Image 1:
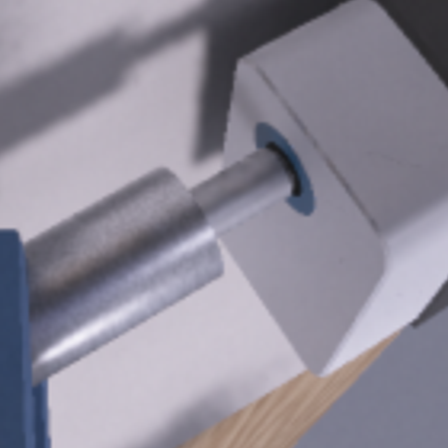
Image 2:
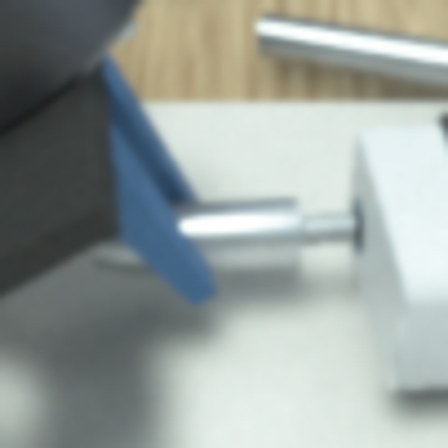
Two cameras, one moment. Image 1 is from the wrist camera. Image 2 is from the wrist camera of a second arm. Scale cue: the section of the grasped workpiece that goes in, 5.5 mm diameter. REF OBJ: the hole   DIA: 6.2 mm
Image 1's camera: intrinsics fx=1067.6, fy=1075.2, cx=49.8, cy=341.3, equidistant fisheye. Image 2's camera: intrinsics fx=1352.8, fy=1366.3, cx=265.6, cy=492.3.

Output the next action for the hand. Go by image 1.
It's lined up and straight, so slide it straight in.
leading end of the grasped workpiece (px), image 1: (282, 168)
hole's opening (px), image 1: (284, 169)
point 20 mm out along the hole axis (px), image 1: (112, 268)
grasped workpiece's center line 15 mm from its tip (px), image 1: (154, 241)
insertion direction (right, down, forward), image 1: [0.86, -0.50, 0.08]
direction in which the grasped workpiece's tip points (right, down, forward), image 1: [0.86, -0.50, 0.08]
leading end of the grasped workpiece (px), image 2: (357, 227)
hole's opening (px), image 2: (358, 226)
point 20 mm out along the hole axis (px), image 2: (248, 233)
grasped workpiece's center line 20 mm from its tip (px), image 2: (248, 234)
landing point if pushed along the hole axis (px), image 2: (358, 227)
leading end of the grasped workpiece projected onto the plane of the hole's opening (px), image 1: (283, 167)
